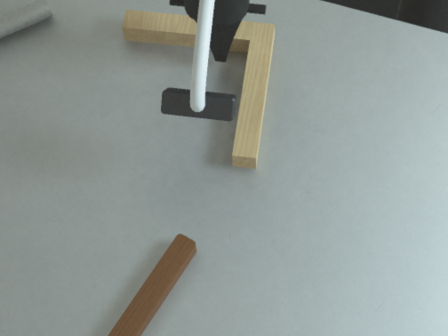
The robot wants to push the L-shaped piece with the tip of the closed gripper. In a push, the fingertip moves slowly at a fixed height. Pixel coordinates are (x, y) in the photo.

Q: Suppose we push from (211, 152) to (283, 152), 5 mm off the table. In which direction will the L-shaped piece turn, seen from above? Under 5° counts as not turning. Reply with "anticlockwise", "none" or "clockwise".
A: anticlockwise
